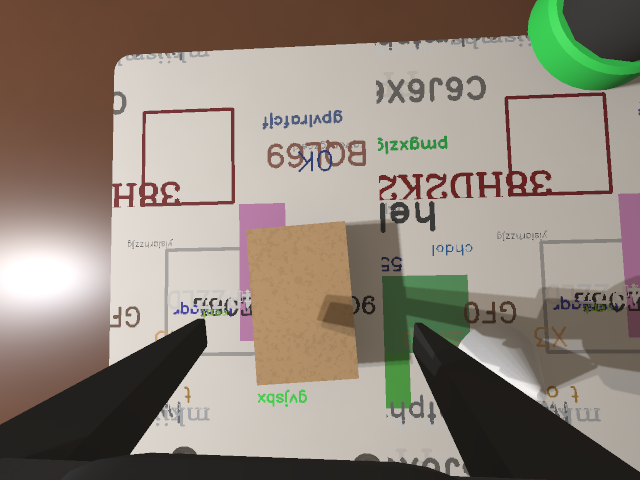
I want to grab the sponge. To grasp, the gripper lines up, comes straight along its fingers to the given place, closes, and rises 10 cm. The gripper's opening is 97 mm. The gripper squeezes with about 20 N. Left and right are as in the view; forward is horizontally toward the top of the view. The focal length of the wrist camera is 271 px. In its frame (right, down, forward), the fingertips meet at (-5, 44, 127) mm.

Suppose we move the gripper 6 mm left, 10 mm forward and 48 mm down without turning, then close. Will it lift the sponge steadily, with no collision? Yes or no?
Yes
